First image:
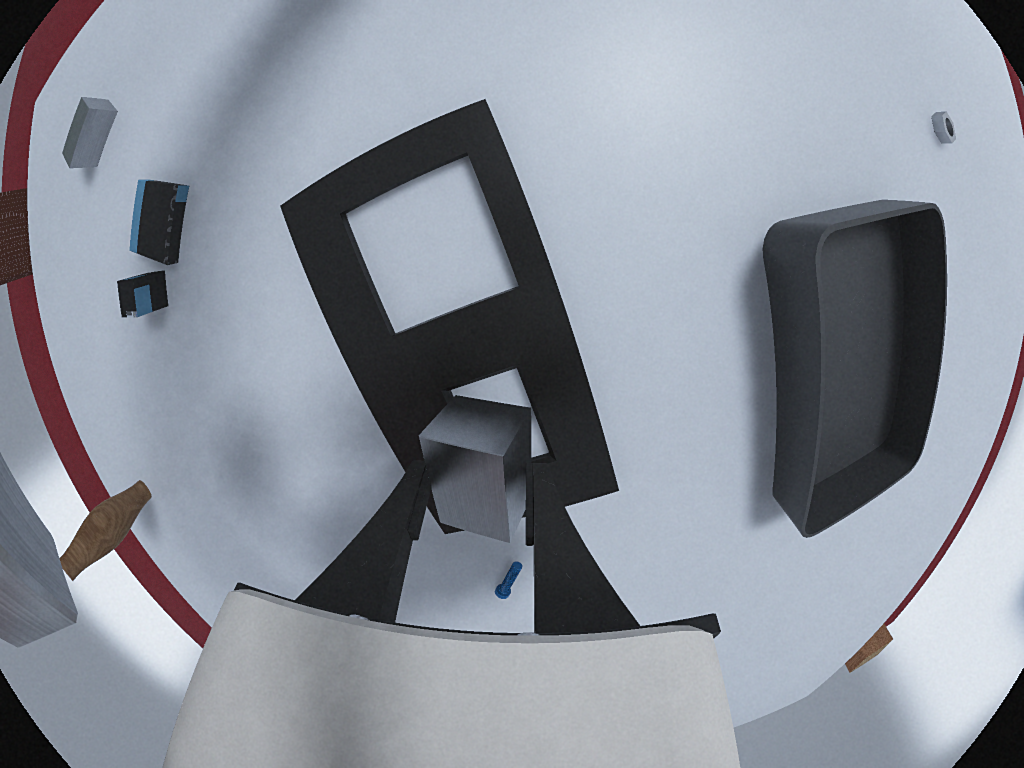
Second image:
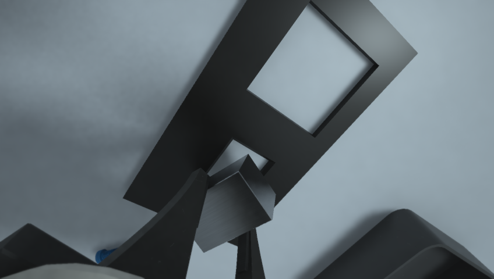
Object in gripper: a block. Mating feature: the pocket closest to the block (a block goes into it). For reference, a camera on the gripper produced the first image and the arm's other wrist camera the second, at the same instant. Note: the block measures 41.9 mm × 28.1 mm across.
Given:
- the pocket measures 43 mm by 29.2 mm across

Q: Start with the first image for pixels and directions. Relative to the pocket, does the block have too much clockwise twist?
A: Yes.
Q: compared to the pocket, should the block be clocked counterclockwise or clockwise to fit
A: counterclockwise
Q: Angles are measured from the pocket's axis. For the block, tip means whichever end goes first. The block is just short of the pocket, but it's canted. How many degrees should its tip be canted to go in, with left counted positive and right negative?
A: +17°
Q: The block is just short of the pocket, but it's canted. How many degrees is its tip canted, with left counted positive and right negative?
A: -17°
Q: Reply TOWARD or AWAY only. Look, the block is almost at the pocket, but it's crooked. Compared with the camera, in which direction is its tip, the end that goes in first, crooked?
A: TOWARD
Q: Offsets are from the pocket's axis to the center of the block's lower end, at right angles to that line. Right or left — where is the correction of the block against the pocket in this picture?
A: Right
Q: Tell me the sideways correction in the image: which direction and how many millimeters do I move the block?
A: Right, 1 mm
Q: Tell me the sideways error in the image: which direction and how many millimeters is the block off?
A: Left, 1 mm
